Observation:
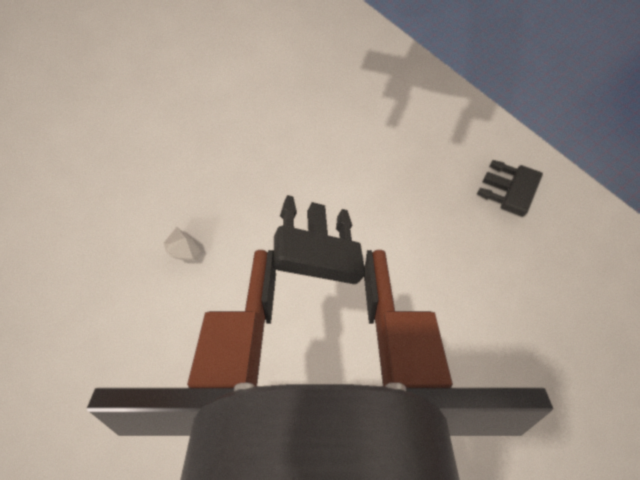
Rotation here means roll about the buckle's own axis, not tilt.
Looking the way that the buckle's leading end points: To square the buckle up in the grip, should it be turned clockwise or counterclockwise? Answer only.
counterclockwise

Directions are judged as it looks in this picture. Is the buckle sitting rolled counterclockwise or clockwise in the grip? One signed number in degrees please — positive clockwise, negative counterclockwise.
22.1
